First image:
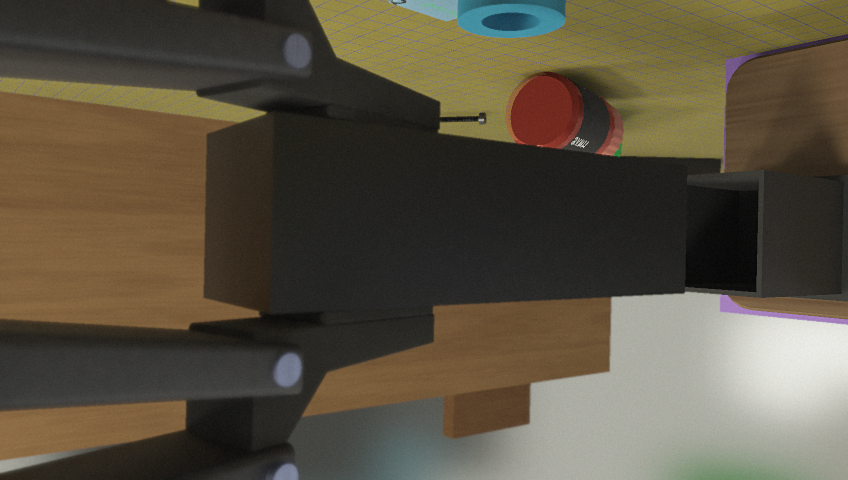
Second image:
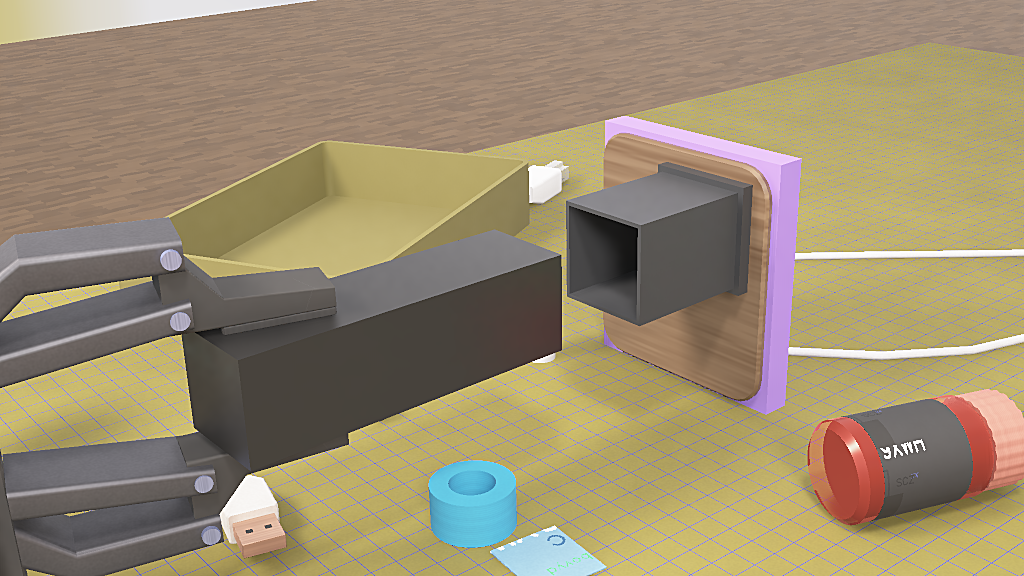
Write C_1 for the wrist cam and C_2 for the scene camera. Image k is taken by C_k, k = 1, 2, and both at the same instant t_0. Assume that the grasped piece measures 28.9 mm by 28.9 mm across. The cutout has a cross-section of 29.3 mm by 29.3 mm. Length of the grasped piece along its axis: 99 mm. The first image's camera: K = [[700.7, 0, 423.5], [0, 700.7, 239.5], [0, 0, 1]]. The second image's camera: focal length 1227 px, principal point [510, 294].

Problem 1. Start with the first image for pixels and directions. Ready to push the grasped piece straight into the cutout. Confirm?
Yes. It's lined up and straight, so slide it straight in.
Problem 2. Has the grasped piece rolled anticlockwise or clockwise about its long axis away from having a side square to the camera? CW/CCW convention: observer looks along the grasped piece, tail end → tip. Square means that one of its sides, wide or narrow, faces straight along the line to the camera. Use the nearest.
anticlockwise
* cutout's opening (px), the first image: [704, 233]
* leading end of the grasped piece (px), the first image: [633, 229]
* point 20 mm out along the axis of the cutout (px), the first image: [658, 231]
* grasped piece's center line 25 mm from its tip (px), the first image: [561, 226]
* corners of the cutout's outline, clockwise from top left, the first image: [658, 181], [759, 175], [756, 292], [656, 284]
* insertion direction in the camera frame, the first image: [0.81, 0.02, 0.58]
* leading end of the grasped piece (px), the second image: [527, 289]
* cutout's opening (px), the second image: [602, 262]
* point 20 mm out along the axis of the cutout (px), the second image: [553, 279]
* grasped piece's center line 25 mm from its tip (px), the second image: [459, 312]
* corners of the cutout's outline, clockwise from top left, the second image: [568, 205], [637, 228], [636, 321], [569, 293]
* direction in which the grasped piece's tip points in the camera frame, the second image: [0.76, -0.26, 0.59]
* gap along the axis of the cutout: 29.8 mm
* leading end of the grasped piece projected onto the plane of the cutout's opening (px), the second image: [602, 263]
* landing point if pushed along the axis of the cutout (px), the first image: [704, 233]
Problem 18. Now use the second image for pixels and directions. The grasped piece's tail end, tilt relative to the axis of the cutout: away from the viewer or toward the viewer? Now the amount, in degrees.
0°
